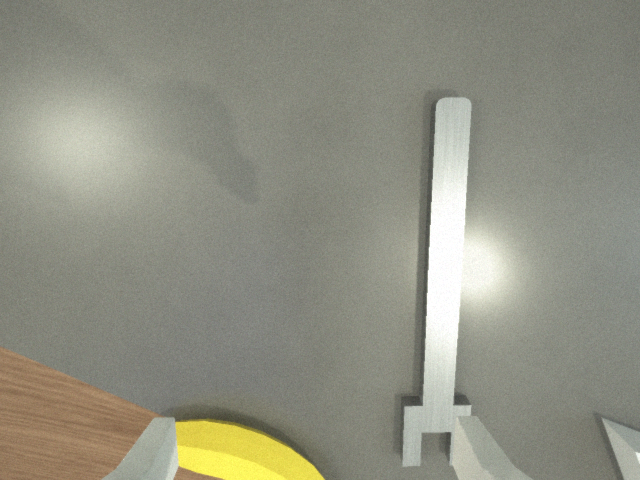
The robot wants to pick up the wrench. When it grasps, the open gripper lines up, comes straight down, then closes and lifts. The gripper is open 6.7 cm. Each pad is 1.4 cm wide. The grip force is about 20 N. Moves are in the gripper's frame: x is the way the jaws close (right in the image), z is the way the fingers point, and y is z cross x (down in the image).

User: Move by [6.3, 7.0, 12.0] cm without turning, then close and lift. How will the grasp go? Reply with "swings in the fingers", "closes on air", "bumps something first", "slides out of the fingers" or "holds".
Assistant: holds

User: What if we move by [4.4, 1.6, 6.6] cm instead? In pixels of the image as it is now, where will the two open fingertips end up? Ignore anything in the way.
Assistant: [341, 364] and [513, 363]

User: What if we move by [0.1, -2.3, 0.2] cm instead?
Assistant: [177, 353] and [464, 352]

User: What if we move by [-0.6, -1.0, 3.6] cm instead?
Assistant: [188, 337] and [402, 337]

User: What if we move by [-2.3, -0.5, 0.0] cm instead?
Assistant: [79, 424] and [360, 422]

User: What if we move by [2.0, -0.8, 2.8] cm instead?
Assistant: [268, 356] and [494, 355]

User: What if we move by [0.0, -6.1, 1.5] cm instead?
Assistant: [177, 180] and [453, 180]
